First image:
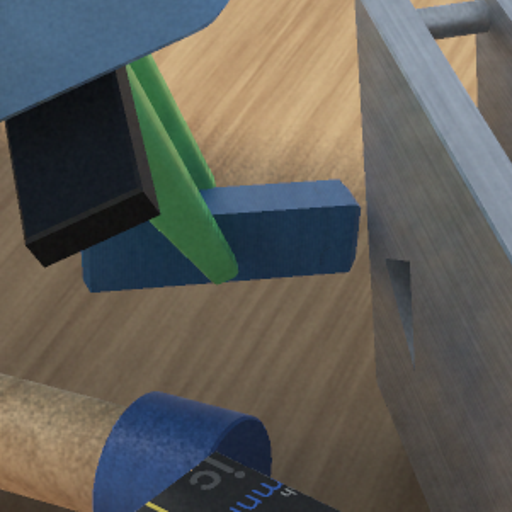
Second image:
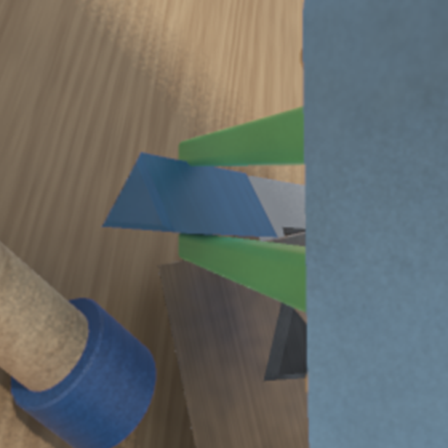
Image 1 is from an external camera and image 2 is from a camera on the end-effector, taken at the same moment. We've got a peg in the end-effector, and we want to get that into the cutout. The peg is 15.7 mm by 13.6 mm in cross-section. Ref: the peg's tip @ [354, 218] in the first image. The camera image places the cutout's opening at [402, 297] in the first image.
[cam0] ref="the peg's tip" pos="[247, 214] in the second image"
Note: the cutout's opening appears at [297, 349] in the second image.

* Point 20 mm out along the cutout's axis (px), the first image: [269, 321]
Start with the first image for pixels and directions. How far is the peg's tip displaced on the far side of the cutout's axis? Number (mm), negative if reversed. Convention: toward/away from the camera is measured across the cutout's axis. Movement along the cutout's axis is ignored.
+26.4
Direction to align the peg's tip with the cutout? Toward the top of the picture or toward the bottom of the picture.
Down
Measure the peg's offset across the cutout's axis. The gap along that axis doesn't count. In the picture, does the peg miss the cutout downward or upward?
It misses upward in the picture.
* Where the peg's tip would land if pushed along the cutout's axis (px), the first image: [358, 217]
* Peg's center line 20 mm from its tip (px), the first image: [230, 227]
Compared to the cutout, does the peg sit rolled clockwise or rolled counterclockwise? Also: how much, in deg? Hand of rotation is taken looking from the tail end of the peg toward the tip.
15.7° clockwise
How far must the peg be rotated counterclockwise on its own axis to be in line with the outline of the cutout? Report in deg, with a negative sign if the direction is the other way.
+15.7
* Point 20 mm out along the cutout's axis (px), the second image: [247, 367]
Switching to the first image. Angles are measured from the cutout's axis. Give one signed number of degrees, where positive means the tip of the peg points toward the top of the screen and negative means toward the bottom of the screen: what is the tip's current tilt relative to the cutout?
-5.5
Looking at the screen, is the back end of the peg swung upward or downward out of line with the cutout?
upward
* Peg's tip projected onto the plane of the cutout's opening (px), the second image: [248, 214]
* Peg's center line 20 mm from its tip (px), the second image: [202, 209]
